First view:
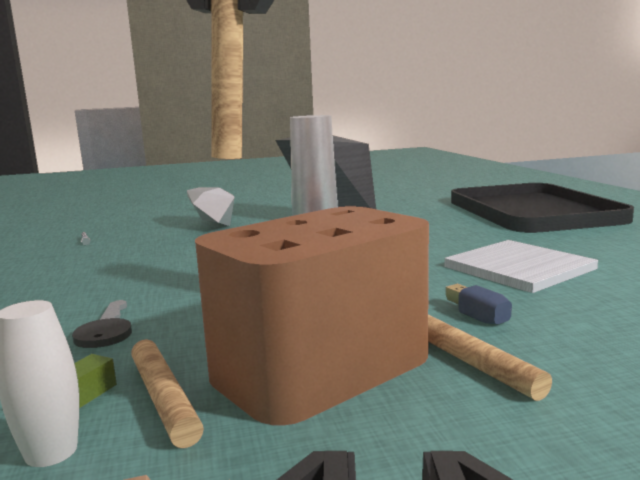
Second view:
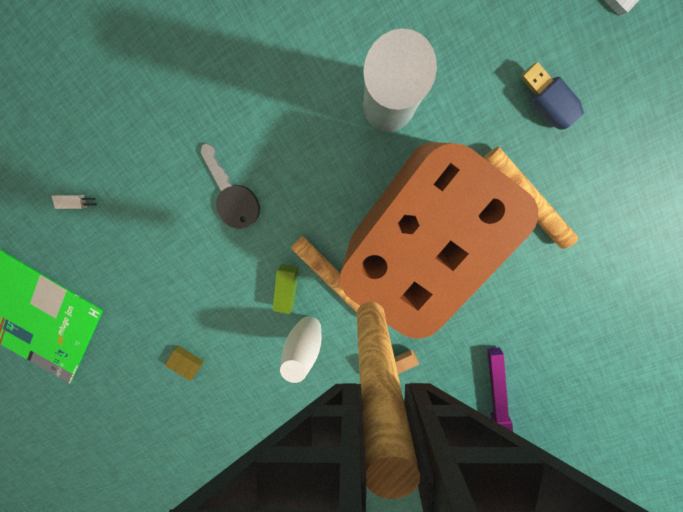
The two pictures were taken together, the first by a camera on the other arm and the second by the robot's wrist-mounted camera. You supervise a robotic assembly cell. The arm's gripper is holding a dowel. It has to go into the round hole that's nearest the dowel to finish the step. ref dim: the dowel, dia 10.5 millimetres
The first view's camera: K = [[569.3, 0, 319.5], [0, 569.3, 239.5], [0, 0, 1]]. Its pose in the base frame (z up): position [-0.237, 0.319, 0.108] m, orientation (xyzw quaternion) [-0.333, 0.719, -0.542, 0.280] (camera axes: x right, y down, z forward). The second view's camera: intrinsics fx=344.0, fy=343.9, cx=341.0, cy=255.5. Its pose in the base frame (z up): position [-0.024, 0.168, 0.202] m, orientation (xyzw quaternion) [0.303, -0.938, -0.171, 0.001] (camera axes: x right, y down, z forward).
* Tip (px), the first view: (226, 157)
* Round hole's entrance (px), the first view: (244, 233)
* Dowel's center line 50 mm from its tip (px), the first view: (227, 5)
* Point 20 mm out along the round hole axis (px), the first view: (240, 181)
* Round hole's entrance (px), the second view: (374, 267)
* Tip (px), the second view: (370, 314)
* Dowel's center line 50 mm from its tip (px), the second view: (383, 410)
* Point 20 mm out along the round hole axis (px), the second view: (373, 284)
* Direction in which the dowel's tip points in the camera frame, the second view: [0.02, -0.30, 0.96]
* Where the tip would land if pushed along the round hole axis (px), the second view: (371, 283)
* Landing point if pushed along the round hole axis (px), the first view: (233, 238)
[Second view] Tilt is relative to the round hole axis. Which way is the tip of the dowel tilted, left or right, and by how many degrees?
Left, 4.7 degrees
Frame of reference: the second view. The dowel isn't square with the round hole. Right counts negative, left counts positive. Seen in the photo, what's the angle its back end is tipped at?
-4.7°
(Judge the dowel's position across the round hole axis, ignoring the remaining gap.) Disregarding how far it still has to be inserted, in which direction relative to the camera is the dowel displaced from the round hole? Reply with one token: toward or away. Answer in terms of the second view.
away
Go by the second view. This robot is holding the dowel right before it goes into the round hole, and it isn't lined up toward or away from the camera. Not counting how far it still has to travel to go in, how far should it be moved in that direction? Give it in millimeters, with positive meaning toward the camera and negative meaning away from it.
+7.8 mm
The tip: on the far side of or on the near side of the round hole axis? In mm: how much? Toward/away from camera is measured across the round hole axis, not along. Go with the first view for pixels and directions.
Near side, 6.6 mm
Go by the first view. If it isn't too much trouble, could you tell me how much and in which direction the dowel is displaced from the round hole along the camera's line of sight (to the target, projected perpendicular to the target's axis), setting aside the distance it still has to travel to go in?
6.6 mm toward the camera
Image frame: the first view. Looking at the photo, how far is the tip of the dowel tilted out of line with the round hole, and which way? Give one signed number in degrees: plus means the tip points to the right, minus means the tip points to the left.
-5.0°
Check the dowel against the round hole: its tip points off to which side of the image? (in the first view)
Left
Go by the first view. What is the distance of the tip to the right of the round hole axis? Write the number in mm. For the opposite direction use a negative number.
-4.3
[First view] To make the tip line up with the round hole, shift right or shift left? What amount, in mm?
Right, 4.3 mm
